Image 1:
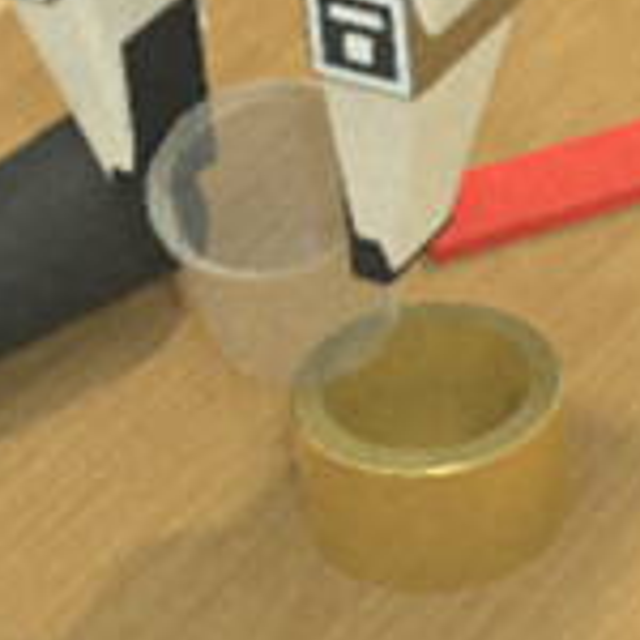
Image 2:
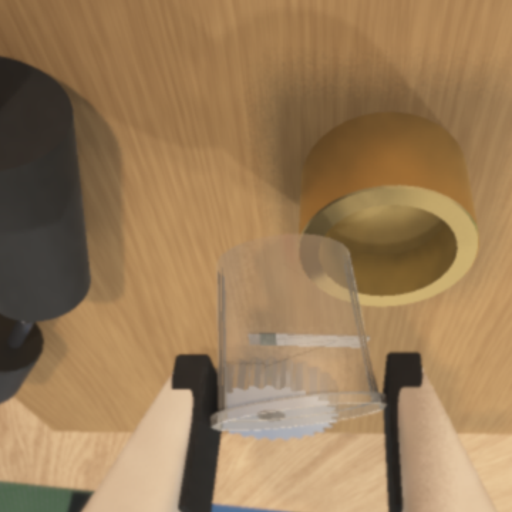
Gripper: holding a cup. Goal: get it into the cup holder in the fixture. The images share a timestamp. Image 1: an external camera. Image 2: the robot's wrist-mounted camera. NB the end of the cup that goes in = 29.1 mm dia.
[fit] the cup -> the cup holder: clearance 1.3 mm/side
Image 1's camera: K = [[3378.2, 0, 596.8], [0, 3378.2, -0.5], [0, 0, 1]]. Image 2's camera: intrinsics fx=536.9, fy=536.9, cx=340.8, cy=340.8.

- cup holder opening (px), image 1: (426, 383)
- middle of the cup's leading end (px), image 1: (306, 305)
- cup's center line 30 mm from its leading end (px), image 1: (273, 192)
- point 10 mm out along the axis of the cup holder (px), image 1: (420, 330)
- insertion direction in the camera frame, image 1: [0.06, 0.85, 0.53]
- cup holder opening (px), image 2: (387, 255)
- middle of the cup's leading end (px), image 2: (283, 263)
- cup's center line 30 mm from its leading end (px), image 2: (299, 397)
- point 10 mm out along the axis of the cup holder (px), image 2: (389, 290)
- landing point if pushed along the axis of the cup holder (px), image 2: (285, 246)
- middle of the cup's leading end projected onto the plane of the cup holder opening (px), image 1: (310, 331)
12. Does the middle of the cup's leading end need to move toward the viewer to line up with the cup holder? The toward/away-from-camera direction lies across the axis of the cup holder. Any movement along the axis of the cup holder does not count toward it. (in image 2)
no
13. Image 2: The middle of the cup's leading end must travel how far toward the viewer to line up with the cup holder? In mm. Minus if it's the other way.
-3
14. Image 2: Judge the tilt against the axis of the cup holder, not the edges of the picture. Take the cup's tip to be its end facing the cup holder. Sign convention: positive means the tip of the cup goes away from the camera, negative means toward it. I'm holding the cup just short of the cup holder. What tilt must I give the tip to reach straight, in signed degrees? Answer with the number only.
18
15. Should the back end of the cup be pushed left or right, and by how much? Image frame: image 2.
Left, 7°
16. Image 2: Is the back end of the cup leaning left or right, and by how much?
Right, 7°
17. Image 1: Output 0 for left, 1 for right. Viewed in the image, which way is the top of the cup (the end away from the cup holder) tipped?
0
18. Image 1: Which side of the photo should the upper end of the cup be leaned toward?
The right.
